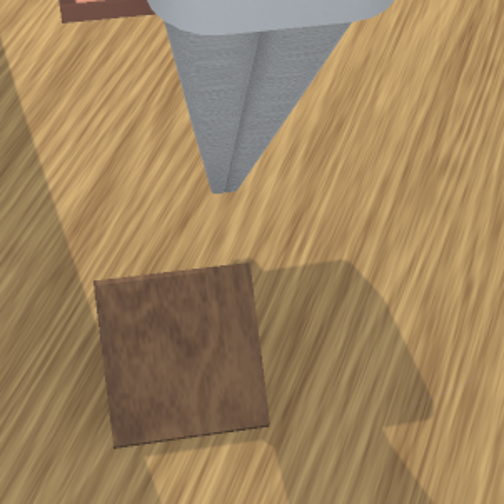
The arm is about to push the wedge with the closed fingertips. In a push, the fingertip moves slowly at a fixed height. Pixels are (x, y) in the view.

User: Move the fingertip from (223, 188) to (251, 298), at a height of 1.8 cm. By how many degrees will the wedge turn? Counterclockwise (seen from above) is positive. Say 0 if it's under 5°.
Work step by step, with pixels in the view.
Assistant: In the view, it goes mostly down.
The center of mass is at (178, 340). Projected to the push's height, it's at (179, 331).
The push's line passes right of the center of mass.
Pushing down, right of the center of mass, turns it clockwise.
Answer: -17
